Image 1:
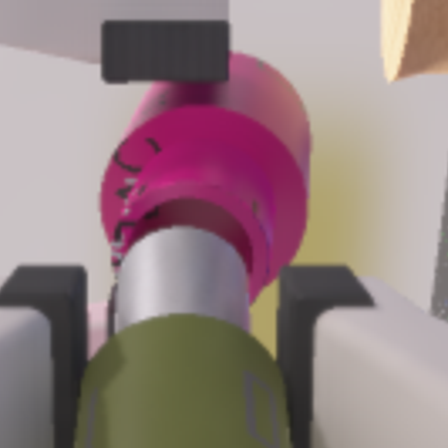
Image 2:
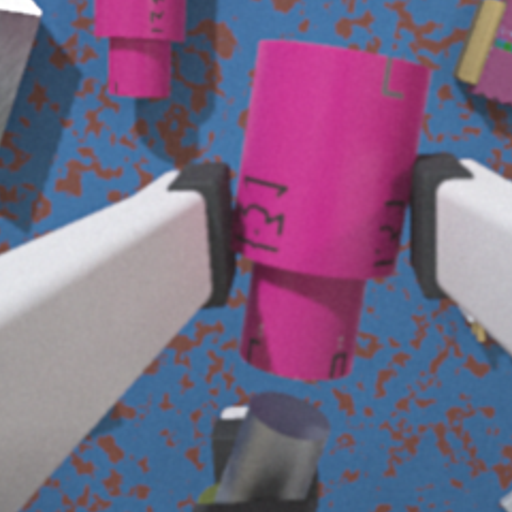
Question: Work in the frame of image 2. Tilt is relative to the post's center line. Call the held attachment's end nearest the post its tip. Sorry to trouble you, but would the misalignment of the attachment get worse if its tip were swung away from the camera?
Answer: No
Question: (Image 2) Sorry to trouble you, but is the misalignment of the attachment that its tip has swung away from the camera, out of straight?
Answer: No
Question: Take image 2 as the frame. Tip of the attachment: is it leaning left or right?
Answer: Right.
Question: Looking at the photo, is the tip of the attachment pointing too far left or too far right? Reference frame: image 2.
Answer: It's pointing too far right.
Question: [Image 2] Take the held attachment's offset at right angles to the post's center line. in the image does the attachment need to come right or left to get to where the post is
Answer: right
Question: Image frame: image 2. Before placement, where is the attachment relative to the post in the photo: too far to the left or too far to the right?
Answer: It's too far to the left.
